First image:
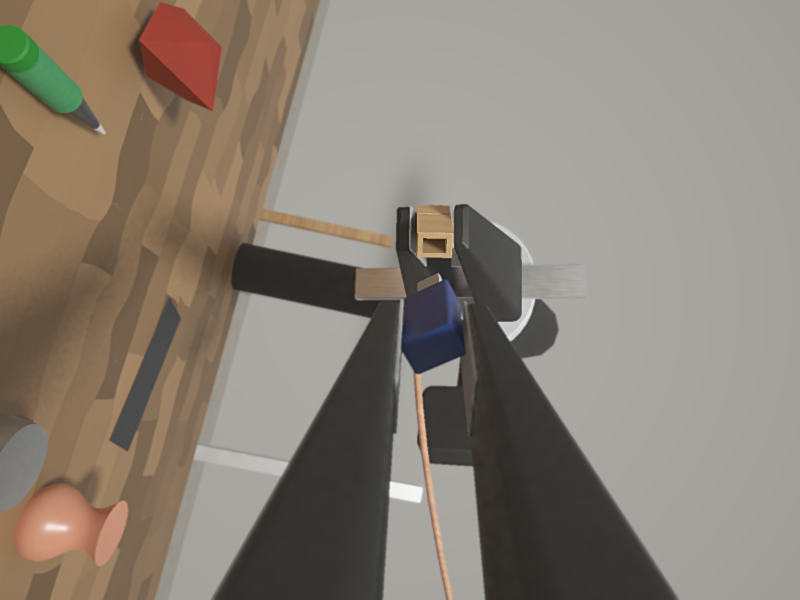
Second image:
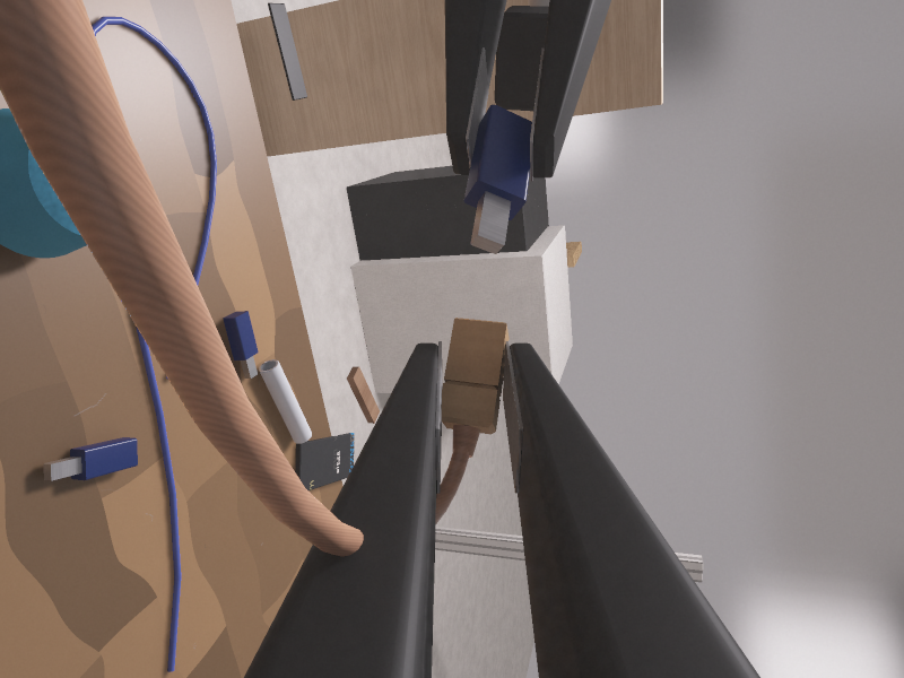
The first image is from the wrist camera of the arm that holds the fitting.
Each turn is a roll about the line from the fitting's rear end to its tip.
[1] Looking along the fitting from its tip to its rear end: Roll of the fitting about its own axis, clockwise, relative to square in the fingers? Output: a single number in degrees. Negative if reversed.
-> 29
